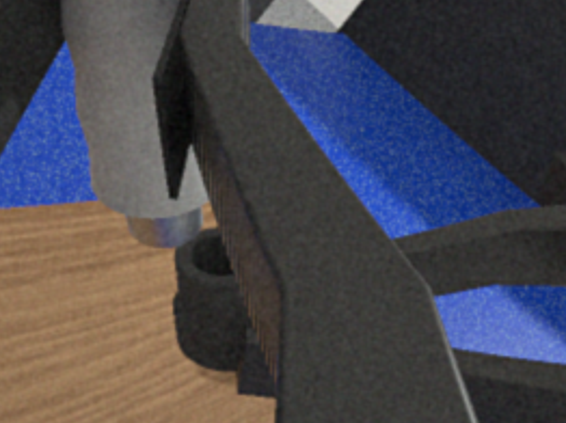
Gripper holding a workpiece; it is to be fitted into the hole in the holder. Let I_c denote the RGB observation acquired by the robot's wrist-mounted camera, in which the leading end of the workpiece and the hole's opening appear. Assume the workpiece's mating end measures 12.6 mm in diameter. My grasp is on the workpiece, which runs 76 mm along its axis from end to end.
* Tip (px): x=165, y=224
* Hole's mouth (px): x=223, y=254
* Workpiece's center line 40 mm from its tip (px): x=135, y=12
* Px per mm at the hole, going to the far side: 3.2
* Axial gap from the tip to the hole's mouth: 18.4 mm
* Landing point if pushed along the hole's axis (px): x=175, y=304
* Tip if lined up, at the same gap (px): x=218, y=176
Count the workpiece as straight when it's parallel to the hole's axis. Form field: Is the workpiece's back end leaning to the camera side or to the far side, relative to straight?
The back end leans 5° to the camera side.
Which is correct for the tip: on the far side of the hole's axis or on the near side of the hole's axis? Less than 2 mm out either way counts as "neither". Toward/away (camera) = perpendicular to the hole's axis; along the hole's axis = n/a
Near side
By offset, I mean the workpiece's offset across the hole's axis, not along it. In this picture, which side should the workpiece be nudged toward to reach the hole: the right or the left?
It should be nudged toward the right.
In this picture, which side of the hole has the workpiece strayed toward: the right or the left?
It has strayed toward the left.
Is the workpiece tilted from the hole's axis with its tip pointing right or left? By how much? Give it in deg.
Right, 3°
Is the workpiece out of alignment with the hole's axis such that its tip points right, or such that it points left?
Right
